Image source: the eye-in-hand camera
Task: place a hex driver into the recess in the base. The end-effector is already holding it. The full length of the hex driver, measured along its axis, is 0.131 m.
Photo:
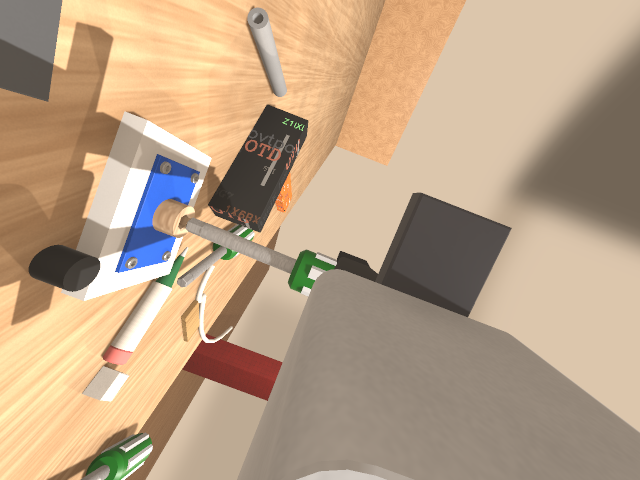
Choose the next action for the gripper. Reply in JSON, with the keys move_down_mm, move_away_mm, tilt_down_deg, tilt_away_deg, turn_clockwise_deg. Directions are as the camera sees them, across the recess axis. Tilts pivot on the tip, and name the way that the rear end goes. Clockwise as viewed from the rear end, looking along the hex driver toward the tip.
{"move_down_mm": 0.0, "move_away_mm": -0.2, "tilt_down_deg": -1, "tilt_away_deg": -1, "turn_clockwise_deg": 6}
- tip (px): [189, 224]
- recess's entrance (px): [184, 222]
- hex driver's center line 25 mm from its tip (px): [227, 239]
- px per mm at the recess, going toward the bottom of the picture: 1.6
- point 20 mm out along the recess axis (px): [214, 233]
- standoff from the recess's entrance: 3.3 mm
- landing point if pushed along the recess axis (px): [184, 222]
